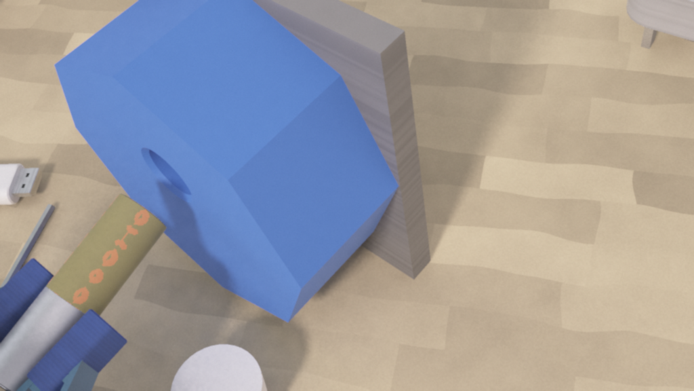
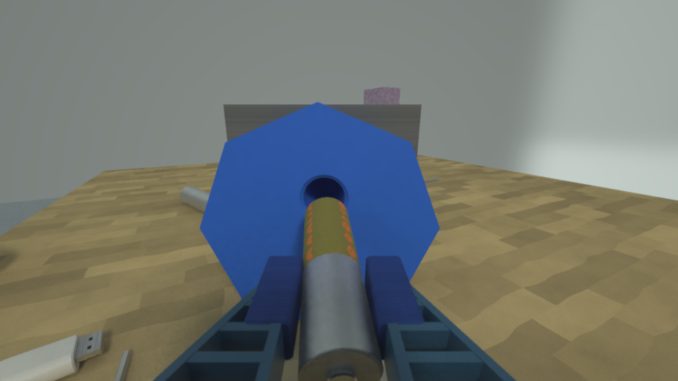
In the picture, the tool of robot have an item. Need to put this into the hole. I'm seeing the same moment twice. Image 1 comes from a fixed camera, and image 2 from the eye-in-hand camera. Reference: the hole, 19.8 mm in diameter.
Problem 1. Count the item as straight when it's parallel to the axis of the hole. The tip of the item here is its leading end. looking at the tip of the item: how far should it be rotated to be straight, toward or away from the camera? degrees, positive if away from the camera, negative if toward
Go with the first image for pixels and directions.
+5°
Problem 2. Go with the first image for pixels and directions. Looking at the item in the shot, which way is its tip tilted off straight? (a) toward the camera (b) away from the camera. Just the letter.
a
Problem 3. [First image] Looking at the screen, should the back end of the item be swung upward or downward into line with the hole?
upward
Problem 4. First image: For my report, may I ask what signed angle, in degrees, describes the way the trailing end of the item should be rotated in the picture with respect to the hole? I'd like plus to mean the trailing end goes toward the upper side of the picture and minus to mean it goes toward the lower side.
+10°
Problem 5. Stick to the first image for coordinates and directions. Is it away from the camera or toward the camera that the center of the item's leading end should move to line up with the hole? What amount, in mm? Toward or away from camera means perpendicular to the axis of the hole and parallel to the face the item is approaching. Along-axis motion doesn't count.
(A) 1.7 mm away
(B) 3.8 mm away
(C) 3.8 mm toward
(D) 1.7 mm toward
D
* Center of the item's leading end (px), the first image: x=143, y=210
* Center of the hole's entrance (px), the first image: x=166, y=175
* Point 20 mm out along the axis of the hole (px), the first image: x=119, y=217
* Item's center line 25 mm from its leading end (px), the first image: x=93, y=274
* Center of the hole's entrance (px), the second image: x=324, y=198
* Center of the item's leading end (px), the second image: x=326, y=215
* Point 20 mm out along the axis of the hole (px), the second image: x=322, y=214
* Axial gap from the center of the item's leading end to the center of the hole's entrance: 12.8 mm
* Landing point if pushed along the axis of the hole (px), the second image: x=327, y=206
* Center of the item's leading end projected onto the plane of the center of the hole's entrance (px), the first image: x=173, y=184
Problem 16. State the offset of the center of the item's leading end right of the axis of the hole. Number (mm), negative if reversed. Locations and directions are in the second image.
+1.8
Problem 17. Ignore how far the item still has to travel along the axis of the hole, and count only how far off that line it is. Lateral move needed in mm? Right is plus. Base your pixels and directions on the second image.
-1.8 mm
